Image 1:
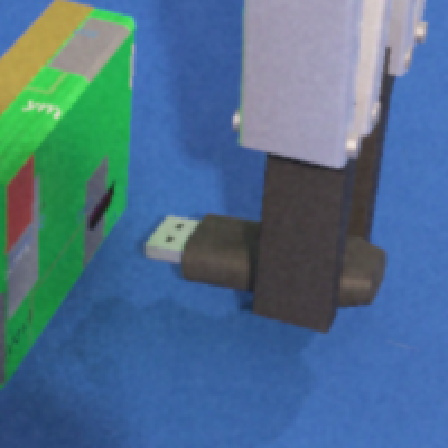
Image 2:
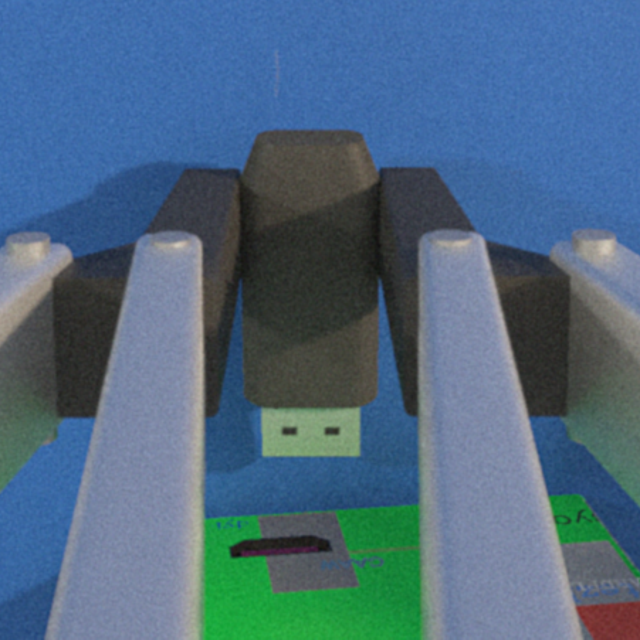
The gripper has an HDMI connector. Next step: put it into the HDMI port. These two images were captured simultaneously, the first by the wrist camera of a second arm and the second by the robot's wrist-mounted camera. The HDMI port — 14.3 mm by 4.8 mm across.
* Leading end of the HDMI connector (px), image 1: (155, 239)
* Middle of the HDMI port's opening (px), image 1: (101, 208)
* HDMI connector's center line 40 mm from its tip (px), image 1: (339, 270)
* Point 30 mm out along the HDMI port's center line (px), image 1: (231, 244)
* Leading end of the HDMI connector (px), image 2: (310, 449)
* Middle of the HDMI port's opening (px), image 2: (279, 546)
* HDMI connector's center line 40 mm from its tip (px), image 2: (309, 191)
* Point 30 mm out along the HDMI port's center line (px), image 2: (276, 350)
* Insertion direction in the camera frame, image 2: [0.01, 0.99, 0.14]
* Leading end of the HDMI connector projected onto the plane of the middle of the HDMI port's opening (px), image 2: (311, 543)
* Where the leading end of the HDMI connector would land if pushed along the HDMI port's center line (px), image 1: (93, 221)
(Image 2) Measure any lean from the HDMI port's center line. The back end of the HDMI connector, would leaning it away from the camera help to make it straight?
Yes
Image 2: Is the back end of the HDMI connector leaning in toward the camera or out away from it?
toward
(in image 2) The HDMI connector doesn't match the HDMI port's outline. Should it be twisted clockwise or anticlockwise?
anticlockwise
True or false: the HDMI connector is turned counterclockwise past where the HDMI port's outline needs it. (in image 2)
False
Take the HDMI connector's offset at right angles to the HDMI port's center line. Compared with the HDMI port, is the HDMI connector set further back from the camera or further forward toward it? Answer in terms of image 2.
Further back
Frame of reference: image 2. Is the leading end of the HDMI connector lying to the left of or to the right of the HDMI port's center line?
Right
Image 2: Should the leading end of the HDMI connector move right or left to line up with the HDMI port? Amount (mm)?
Left, 4.7 mm
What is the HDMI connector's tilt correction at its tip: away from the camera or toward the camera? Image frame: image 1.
The tip needs 4° toward the camera.
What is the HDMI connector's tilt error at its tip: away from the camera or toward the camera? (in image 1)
The tip is off by 4° away from the camera.
